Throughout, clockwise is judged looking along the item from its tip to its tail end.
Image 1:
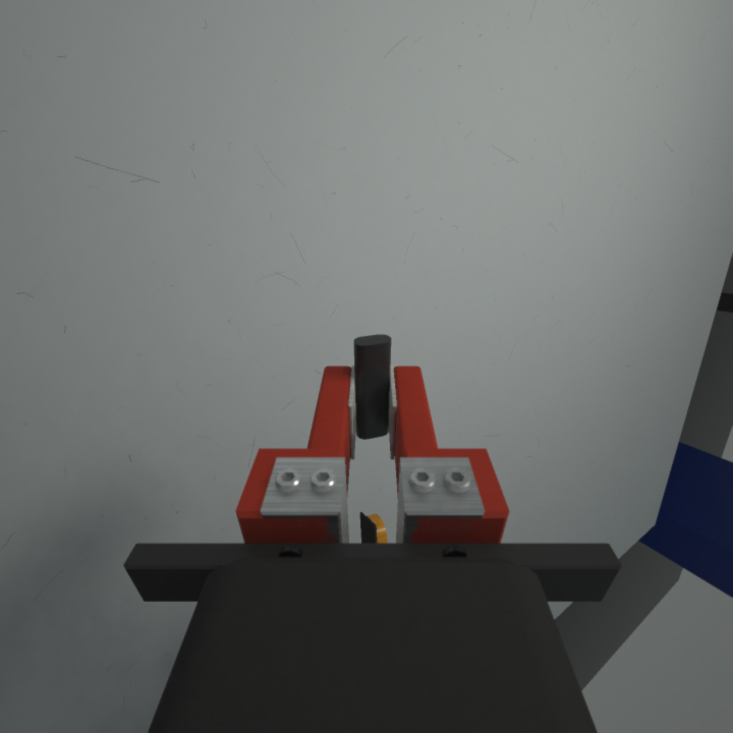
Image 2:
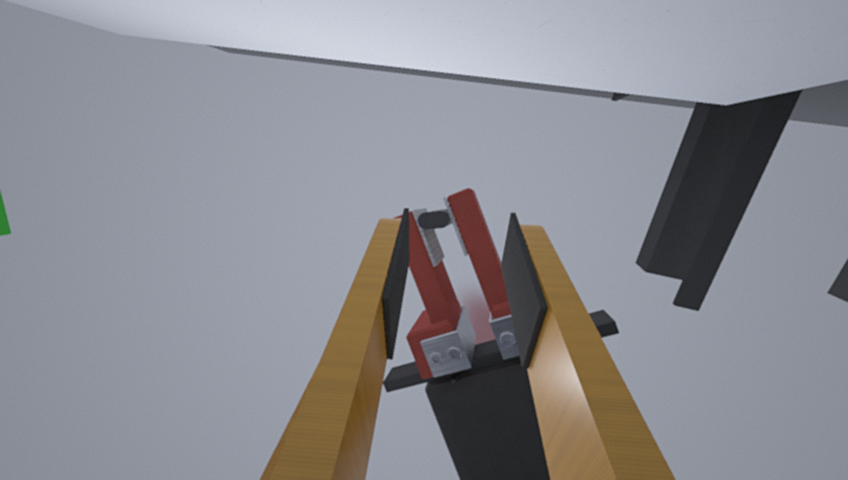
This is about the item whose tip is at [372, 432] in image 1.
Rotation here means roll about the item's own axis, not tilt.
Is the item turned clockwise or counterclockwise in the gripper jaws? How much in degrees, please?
Clockwise, 17 degrees
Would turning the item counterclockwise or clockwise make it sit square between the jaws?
Counterclockwise
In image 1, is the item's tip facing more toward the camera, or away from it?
Away
